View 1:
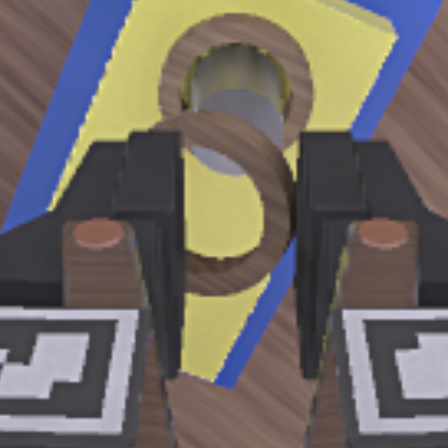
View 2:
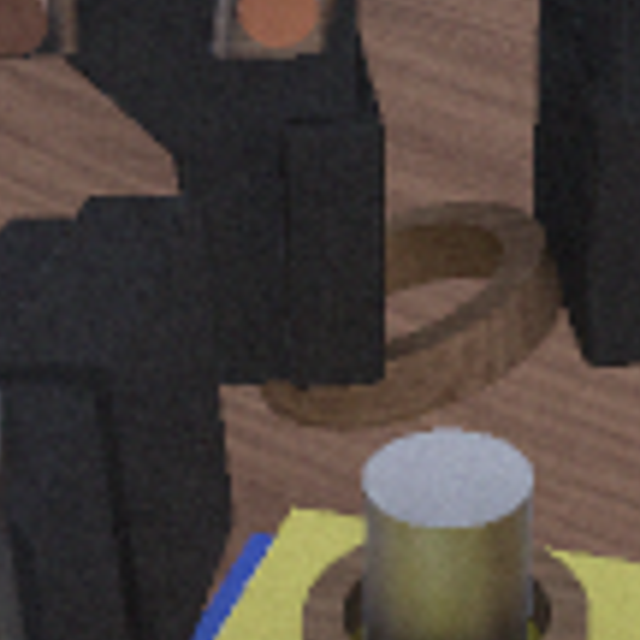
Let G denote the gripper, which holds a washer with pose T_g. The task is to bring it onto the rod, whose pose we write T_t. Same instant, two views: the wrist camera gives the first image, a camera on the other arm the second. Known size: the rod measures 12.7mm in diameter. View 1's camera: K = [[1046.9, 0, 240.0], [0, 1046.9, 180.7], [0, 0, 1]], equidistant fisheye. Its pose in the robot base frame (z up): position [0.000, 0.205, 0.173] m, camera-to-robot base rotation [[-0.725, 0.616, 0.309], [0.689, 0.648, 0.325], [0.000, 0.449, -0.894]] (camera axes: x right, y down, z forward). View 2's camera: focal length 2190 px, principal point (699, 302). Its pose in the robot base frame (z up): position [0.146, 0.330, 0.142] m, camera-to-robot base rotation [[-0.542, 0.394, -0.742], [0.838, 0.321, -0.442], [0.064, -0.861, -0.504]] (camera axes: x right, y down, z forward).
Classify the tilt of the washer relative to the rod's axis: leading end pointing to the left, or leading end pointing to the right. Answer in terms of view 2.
right
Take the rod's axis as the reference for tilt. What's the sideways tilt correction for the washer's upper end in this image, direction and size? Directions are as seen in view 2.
Right, 19°
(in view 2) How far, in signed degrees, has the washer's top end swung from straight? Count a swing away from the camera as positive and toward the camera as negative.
+3°
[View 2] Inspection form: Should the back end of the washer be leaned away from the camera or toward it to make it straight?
The back end should be leaned 3° toward the camera.
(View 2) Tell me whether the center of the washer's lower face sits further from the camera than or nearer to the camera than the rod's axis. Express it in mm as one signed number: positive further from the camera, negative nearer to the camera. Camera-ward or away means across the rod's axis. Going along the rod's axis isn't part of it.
-3
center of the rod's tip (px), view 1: (235, 132)
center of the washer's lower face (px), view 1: (211, 197)
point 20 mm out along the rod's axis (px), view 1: (235, 203)
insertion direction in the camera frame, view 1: [0.00, -0.45, 0.89]
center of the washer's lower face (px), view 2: (413, 339)
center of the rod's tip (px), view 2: (448, 477)
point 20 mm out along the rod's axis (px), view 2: (450, 244)
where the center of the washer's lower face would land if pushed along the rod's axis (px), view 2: (413, 499)
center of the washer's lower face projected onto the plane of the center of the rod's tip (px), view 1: (214, 149)
